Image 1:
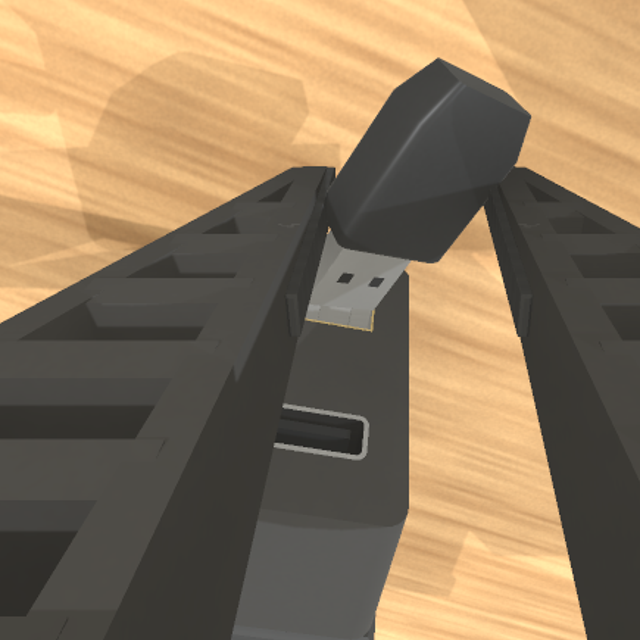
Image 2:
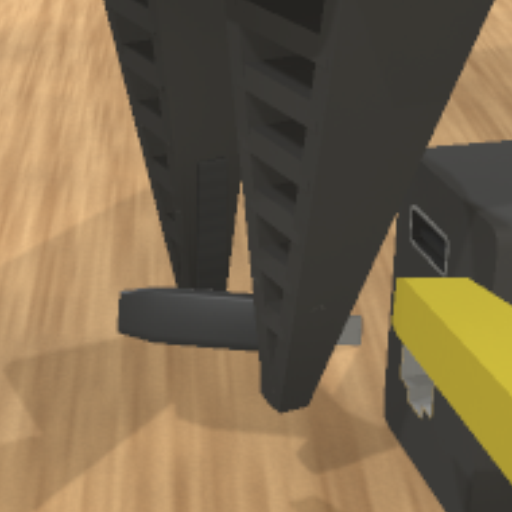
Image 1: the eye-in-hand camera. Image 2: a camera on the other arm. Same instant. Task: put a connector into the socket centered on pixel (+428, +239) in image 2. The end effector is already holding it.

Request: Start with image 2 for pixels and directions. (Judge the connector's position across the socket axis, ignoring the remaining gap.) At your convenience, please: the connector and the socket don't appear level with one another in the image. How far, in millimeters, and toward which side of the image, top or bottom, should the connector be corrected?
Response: Toward the top, 12.8 mm
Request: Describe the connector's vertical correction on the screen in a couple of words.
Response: Move it up
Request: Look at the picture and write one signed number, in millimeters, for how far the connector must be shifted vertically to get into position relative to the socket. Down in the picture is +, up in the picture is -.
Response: -12.8 mm
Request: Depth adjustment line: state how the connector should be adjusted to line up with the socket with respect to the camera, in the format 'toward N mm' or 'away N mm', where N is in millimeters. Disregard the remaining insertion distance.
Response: toward 6.3 mm
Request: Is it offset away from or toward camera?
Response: Away
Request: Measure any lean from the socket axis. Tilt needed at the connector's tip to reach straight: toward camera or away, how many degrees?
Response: Away, 18.0°
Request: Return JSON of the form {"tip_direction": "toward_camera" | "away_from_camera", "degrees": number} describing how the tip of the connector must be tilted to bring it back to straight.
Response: {"tip_direction": "away_from_camera", "degrees": 18.0}
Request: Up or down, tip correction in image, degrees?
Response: Up 9.9°
